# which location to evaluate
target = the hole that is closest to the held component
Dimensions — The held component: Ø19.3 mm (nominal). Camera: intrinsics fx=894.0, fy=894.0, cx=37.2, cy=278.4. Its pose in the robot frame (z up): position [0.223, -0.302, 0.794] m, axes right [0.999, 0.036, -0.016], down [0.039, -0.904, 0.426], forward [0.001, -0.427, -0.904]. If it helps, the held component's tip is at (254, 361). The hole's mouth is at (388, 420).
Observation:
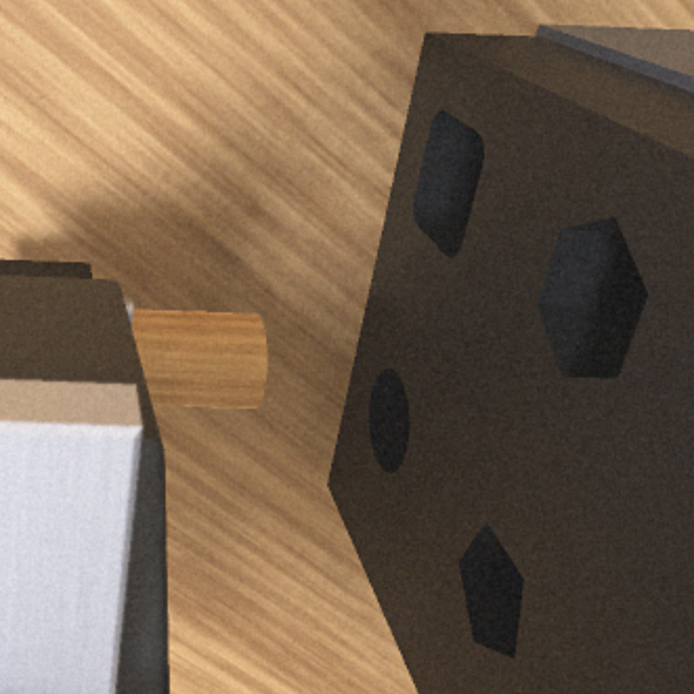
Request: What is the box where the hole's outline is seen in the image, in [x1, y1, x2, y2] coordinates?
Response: [368, 368, 409, 472]

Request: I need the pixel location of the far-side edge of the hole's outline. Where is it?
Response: (368, 417)

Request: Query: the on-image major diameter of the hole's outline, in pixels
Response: 104

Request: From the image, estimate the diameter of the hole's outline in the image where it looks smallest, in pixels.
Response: 41

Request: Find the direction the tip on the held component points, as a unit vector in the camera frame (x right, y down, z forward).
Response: [1.00, 0.04, 0.00]

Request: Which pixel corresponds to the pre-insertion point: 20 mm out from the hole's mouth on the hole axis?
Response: (291, 416)

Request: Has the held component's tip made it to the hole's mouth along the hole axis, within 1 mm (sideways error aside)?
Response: No

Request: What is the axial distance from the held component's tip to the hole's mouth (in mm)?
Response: 29.2

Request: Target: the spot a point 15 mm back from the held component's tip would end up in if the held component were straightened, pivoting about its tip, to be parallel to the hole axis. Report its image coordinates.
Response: (181, 358)

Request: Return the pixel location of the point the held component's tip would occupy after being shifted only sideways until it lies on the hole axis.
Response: (247, 414)

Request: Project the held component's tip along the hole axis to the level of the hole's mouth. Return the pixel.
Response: (398, 366)

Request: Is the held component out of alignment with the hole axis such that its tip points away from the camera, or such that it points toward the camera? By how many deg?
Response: 0 deg

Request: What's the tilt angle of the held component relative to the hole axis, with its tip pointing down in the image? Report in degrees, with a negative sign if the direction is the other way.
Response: 0

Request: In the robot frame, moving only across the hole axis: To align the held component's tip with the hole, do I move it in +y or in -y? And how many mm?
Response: 12.1 mm -y

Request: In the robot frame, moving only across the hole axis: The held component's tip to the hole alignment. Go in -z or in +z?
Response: +z

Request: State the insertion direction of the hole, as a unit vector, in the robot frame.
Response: [1.00, 0.00, 0.00]

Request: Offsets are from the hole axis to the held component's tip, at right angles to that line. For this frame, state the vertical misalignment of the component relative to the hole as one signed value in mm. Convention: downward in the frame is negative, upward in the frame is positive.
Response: +11.0 mm

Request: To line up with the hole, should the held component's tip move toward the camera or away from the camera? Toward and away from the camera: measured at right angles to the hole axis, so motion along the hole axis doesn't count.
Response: Away

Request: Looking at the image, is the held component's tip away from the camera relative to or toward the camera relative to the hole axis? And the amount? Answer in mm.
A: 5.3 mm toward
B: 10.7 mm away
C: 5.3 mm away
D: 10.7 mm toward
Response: A
